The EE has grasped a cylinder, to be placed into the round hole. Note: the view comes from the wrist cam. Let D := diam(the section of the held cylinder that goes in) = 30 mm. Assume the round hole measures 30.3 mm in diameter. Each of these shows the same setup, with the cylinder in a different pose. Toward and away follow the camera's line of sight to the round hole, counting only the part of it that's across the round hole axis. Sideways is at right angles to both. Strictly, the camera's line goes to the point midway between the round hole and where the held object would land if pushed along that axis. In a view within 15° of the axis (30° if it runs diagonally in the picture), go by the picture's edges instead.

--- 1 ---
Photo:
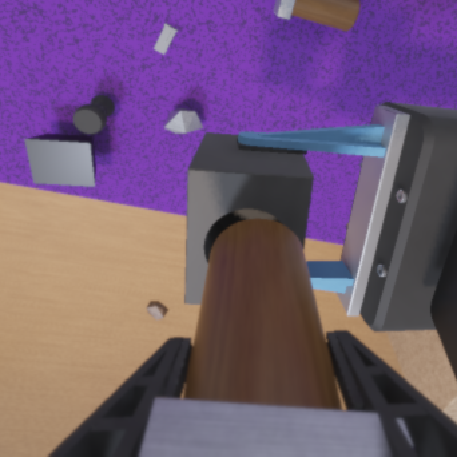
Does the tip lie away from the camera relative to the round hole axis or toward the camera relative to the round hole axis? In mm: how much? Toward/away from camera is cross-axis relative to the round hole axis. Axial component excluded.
Toward, 2 mm
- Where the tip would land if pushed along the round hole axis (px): [257, 243]

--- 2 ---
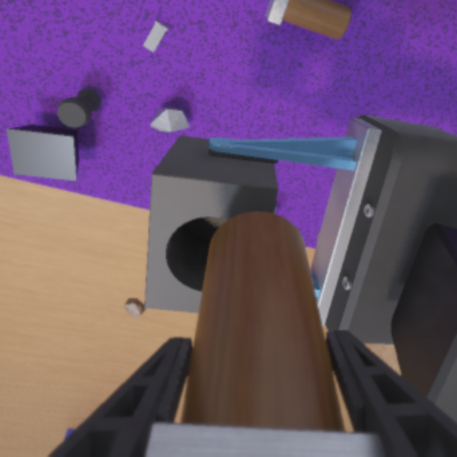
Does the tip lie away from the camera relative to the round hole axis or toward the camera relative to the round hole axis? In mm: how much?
Toward, 9 mm
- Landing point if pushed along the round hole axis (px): [257, 235]

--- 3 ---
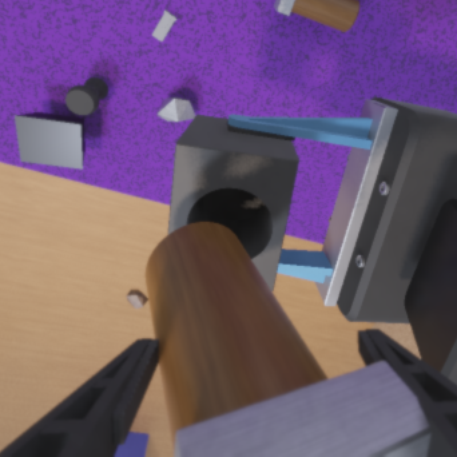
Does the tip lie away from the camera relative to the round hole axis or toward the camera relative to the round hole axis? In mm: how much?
Away, 6 mm
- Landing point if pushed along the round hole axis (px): [201, 237]

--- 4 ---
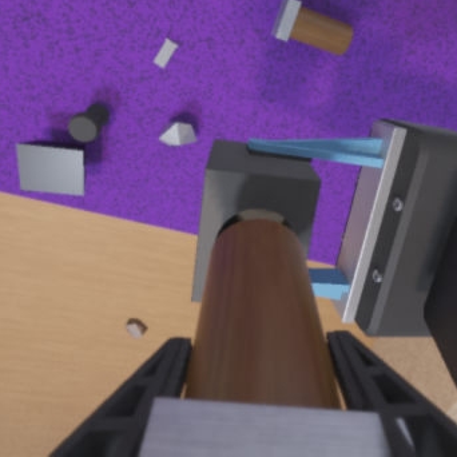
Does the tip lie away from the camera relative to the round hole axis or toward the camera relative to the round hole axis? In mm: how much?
Toward, 4 mm
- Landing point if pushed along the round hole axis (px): [255, 236]

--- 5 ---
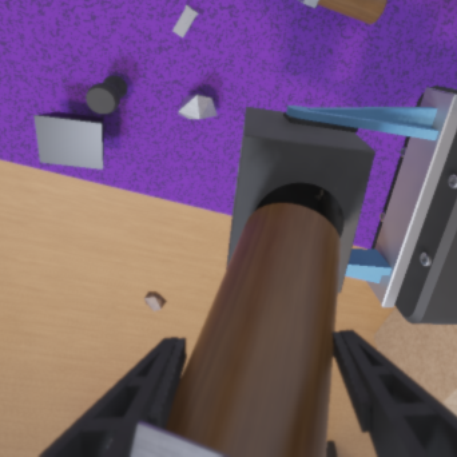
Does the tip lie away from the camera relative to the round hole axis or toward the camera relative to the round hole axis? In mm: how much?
0 mm
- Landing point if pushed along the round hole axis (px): [290, 227]

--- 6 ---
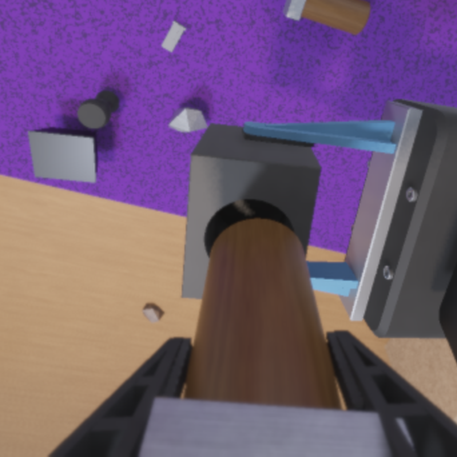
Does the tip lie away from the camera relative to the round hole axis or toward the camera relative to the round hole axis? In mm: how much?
Away, 3 mm
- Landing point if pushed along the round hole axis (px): [257, 250]

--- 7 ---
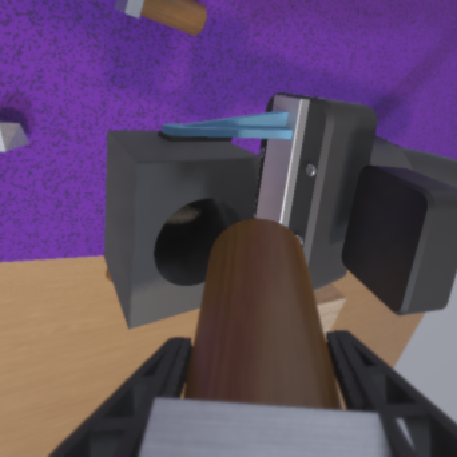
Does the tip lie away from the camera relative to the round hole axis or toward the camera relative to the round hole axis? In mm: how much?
Away, 12 mm
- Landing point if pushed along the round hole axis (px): [240, 241]

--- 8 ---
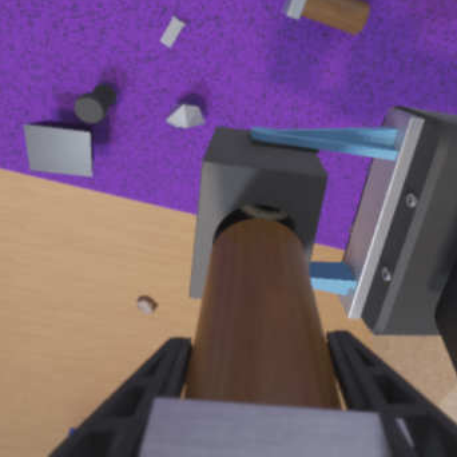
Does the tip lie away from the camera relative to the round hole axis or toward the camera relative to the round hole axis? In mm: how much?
0 mm
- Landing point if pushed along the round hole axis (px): [257, 244]
